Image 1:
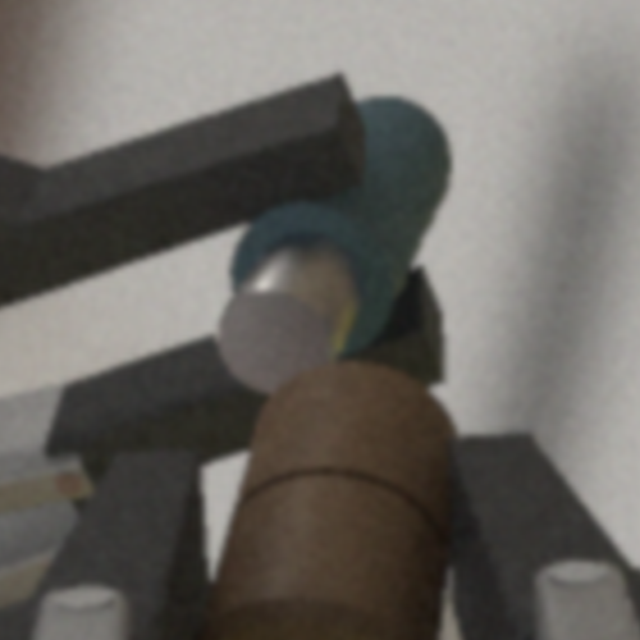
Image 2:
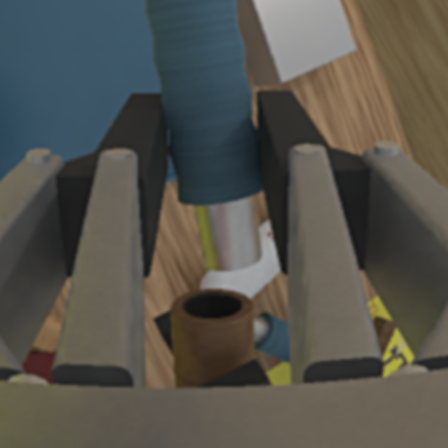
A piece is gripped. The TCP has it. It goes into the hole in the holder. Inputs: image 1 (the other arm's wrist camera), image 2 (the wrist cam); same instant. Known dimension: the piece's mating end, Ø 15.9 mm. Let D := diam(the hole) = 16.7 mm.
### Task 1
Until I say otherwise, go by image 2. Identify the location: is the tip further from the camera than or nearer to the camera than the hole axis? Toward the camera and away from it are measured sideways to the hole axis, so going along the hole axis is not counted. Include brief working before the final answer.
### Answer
Image 2: tip at (233, 260), hole at (212, 305)
Image 1: tip at (274, 343), hole at (358, 446)
Let g be the gap along the axis, d the offset away from image 2's camera, and s the offset to the right in image 2
s ≈ 6.2 mm
In image 2 it looks 12.0 mm out along the axis: 0.89 g + 0.45 d - 0.01 s = 12.0
In image 1 it looks -13.3 mm across the axis (right is positive): 0.86 d - 0.51 s = -13.3
Solving: g = 19.5 mm, d = -11.8 mm
So: Nearer

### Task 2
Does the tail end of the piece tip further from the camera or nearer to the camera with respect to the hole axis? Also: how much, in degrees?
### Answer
3° further

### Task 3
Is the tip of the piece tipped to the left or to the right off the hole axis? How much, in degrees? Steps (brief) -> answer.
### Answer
Tip at (233, 260)
50 mm back along its center line: (203, 78)
If it were straight, that would be at (230, 77)
The difference has a component of 27.3 px to the left
At about 3.92 px/mm, that's 27.3 / 3.92 = 7.0 mm
Its tail end leans asin(7.0 / 50) = 8° that way, so its tip points to the right
So: 8° right

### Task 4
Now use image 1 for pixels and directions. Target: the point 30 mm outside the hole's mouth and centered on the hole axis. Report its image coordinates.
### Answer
(384, 316)

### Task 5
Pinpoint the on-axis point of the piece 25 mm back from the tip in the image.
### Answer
(319, 268)

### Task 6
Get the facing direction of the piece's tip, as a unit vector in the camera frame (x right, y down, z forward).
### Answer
[-0.23, 0.39, -0.89]

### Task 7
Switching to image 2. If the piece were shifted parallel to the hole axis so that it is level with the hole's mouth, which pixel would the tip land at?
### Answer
(234, 323)

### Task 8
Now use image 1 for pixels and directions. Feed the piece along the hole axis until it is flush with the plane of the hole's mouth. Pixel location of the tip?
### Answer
(247, 429)

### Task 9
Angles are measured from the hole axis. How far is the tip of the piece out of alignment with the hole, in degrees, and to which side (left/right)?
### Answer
7 degrees, left
